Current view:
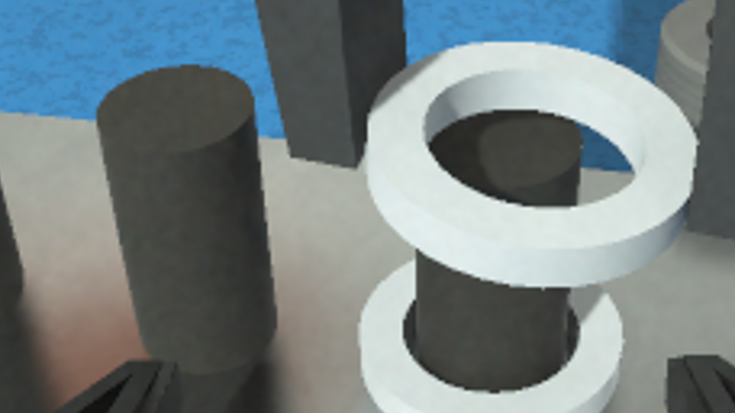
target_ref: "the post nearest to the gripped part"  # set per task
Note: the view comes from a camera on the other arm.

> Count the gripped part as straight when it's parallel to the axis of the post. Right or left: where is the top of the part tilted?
right
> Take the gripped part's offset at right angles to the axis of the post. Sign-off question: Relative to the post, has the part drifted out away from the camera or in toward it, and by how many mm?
In toward the camera, 11 mm
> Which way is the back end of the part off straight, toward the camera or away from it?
Toward the camera, by 2.8°.
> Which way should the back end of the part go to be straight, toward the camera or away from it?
Away from the camera, by 2.8°.
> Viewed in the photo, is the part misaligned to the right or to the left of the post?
Right
